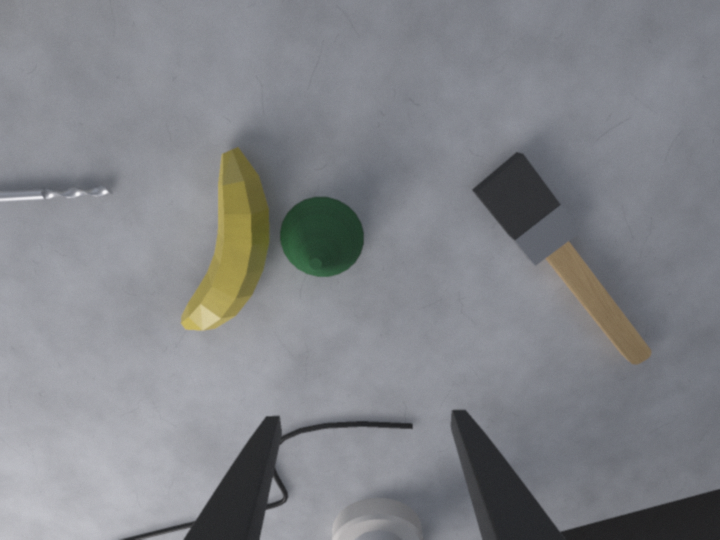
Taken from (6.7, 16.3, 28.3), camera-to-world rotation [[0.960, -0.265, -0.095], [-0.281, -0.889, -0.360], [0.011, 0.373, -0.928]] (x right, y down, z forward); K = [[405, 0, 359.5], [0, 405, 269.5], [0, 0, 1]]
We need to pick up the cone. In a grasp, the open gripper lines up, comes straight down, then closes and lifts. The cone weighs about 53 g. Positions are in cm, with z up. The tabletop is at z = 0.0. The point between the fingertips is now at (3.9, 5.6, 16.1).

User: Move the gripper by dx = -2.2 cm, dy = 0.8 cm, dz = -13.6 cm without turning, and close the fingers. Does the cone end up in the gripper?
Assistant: No.

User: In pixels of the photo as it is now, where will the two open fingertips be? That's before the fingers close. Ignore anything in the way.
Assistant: (280, 279) and (374, 276)

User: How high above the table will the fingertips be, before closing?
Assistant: 2.5 cm

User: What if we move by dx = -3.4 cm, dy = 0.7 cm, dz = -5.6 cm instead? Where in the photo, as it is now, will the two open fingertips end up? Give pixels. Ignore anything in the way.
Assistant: (233, 349) and (359, 344)

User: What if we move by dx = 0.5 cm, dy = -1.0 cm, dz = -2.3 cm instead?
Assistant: (308, 400) and (454, 396)

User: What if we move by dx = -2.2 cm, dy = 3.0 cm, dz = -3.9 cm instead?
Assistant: (227, 322) and (371, 317)

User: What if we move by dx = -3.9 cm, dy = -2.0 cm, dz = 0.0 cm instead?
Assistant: (208, 482) and (366, 477)

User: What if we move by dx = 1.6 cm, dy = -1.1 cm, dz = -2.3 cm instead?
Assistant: (333, 396) and (481, 391)

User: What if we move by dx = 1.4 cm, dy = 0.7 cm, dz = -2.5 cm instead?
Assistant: (314, 361) and (466, 356)

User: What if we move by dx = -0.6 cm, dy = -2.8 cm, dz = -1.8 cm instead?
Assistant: (297, 444) and (441, 439)
